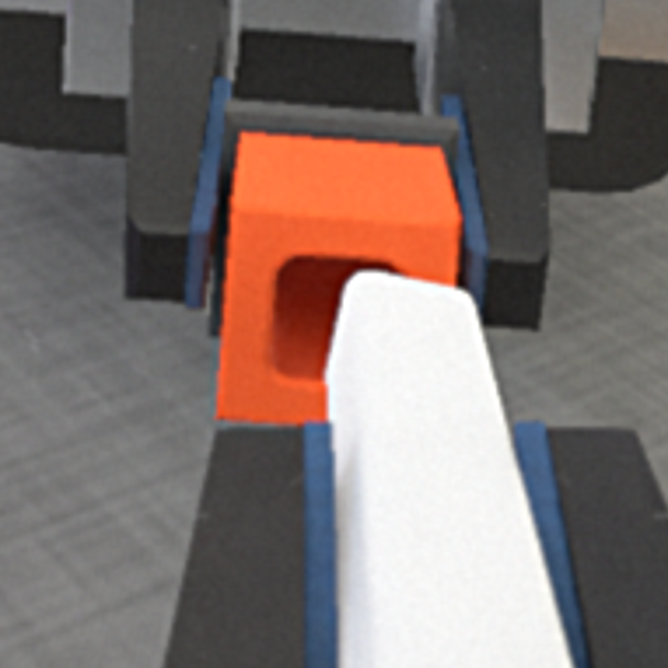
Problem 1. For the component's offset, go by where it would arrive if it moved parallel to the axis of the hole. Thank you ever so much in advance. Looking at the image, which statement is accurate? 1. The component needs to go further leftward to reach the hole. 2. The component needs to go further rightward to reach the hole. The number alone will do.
1
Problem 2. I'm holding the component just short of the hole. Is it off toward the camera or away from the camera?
It's off toward the camera.
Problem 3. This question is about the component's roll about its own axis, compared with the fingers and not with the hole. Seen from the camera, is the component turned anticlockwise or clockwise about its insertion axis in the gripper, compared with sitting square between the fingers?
Clockwise
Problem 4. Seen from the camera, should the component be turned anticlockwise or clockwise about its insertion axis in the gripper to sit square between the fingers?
Anticlockwise
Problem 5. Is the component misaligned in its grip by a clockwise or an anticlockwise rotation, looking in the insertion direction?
Clockwise
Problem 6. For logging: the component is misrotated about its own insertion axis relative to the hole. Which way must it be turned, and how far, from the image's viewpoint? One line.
counterclockwise 7 degrees
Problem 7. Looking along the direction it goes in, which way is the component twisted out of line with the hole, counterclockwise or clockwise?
It's twisted 7° clockwise out of line.
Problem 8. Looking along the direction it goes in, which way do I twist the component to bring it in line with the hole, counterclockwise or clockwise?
Twist it 7° counterclockwise.
